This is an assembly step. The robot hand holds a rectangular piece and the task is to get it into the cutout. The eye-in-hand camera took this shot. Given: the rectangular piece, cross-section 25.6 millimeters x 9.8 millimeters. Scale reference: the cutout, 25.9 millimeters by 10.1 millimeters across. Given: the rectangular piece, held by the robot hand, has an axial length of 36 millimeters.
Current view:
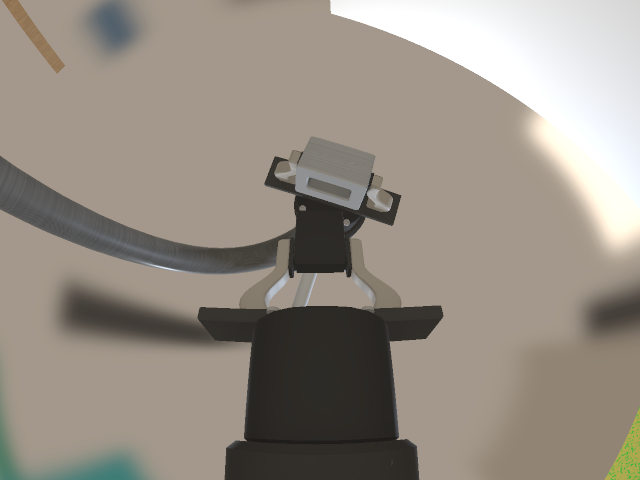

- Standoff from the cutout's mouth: 16.4 mm
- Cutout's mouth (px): [328, 189]

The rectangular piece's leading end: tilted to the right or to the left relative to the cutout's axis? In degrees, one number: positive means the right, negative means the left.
-13.9

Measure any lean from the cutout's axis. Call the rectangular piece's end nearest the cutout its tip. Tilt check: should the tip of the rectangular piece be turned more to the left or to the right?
right
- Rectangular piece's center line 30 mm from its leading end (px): [320, 257]
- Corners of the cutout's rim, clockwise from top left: [308, 177], [351, 191], [348, 200], [307, 187]
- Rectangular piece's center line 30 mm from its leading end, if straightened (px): [302, 262]

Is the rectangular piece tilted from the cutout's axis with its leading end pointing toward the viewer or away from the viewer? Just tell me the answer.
Away

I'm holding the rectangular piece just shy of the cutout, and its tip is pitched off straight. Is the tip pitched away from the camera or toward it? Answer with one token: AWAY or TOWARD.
AWAY
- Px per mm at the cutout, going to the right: 1.7

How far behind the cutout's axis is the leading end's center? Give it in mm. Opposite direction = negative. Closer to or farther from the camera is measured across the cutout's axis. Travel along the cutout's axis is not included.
3.4
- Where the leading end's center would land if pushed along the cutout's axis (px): [327, 192]

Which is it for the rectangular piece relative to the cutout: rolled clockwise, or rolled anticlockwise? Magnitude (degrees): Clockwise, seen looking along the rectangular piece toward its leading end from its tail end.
Anticlockwise, 8.2 degrees

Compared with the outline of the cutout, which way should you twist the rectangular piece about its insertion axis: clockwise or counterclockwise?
Twist it clockwise.
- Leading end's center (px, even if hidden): [319, 215]
